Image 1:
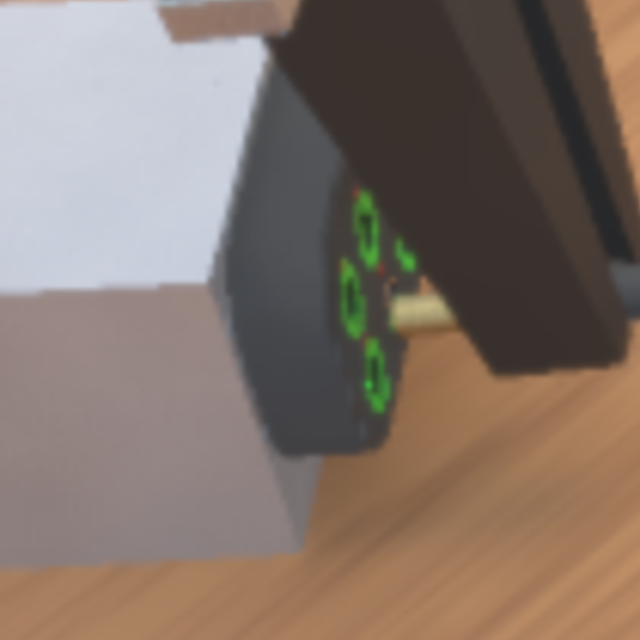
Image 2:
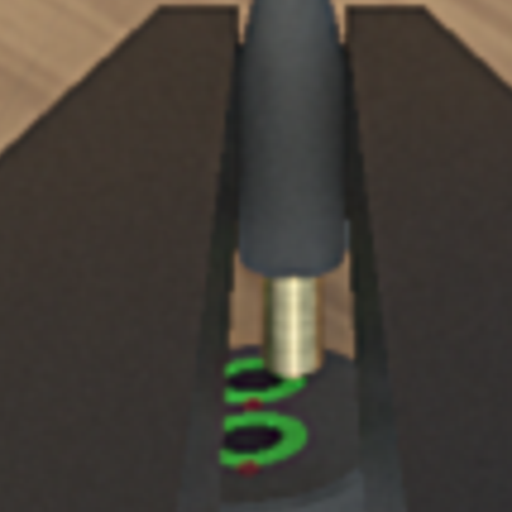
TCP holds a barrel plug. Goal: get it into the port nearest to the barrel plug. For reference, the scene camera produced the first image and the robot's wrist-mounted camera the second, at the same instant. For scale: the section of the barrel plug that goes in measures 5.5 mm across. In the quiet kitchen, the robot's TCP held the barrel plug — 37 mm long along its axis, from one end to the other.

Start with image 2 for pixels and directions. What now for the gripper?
Swing the barrel plug's back end 4.0° left and 7.2° to the far side, pivoting on its tip. Shift the barrel plug 0.4 cm left. Then push it straight in.
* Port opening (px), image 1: x=351, y=301
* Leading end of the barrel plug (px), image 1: x=395, y=318
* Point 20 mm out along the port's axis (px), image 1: x=499, y=293
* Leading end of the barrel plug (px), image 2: x=291, y=367
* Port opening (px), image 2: x=251, y=439
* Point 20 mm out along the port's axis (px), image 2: x=233, y=224
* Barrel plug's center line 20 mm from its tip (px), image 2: x=291, y=160
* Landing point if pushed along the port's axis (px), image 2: x=297, y=435
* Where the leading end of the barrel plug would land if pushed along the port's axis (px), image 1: x=347, y=320
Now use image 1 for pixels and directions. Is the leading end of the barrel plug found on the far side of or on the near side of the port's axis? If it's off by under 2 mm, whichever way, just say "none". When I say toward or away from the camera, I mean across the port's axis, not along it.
Near side
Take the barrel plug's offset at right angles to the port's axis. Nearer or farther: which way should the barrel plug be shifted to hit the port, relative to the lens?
Farther
